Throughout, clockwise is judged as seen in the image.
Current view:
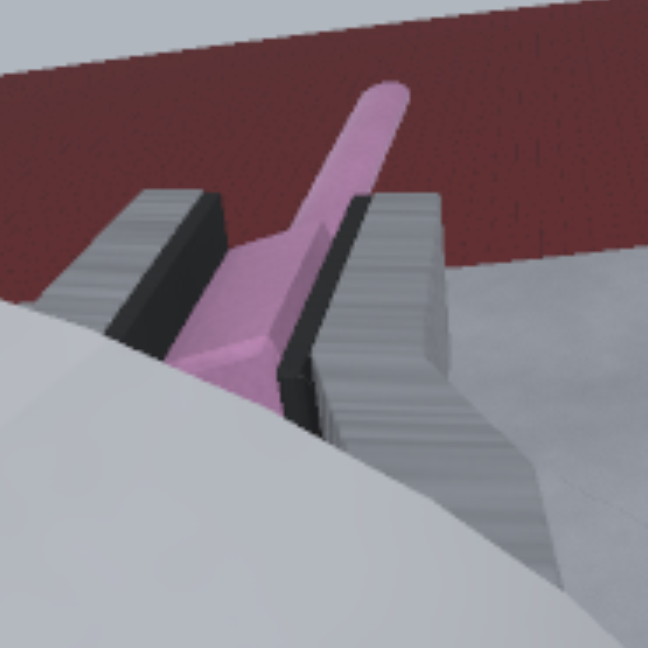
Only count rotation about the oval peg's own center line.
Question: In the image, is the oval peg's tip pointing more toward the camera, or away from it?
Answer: away
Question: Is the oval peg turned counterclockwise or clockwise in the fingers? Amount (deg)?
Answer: counterclockwise, 20 deg
